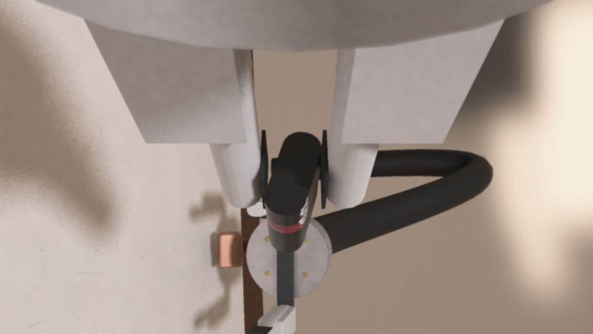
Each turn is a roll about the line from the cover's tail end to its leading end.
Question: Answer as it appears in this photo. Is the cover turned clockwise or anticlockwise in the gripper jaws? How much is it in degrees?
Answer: 16° clockwise
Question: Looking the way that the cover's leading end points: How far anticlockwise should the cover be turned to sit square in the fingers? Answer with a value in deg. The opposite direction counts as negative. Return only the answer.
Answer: 16
